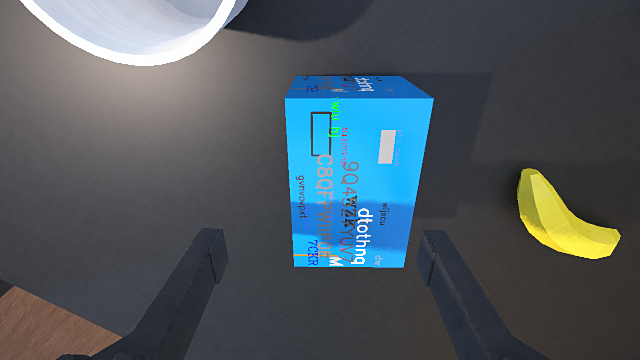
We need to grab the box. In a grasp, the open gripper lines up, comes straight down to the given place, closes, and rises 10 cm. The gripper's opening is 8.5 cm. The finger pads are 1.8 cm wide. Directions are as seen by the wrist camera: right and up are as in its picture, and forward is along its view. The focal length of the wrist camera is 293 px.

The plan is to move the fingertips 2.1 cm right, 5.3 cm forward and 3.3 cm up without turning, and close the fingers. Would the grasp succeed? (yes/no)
yes
